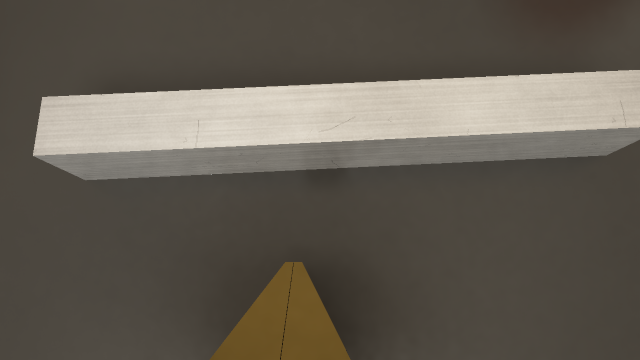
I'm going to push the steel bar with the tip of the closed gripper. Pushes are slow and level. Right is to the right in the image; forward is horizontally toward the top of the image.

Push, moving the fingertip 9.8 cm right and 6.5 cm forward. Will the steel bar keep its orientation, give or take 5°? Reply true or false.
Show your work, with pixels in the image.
The push goes from (294, 275) to (533, 115).
In the image, it goes mostly right.
The center of mass is at (348, 128).
The push's line passes below the center of mass.
Pushing right, below the center of mass, turns it counterclockwise.
Answer: false

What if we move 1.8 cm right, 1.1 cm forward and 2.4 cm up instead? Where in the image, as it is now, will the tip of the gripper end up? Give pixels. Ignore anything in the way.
(346, 236)

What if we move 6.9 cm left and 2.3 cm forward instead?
(117, 213)

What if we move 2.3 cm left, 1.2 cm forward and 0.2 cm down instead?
(235, 242)

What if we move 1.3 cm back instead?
(293, 310)

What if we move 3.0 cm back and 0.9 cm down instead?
(294, 358)
